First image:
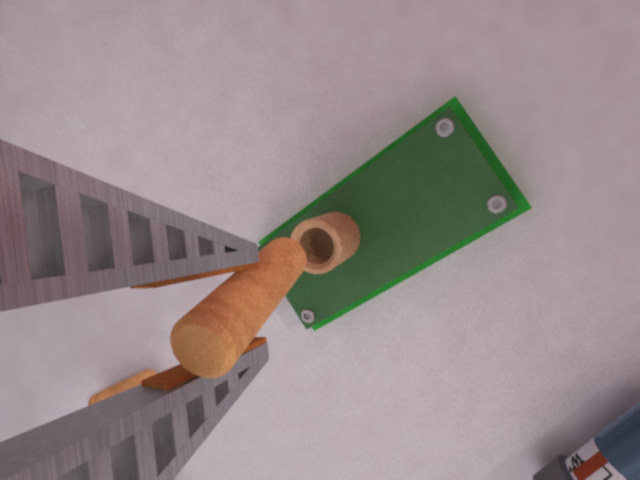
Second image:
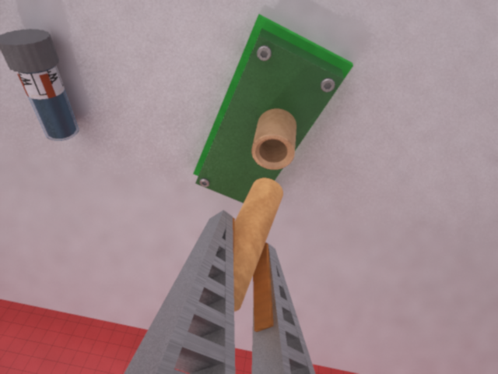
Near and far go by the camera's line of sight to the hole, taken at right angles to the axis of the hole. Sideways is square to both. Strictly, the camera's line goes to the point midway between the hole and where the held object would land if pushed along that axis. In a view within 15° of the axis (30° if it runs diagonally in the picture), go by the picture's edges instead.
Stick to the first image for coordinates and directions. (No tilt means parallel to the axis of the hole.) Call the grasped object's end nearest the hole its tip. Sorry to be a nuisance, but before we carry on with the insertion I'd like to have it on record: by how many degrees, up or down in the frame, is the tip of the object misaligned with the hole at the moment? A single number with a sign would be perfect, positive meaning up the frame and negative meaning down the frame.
+9°
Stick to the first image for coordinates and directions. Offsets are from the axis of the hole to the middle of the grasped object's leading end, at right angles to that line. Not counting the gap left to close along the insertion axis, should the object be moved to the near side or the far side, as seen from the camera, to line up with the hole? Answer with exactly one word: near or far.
far
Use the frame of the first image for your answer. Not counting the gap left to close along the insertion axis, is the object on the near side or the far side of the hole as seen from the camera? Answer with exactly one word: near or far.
near
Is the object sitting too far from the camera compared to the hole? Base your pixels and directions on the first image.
No
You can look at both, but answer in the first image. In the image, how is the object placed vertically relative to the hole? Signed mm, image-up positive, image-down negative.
+1 mm
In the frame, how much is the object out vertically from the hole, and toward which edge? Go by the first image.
1 mm, toward the top edge
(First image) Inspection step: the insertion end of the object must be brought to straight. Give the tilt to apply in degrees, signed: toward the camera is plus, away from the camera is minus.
5°
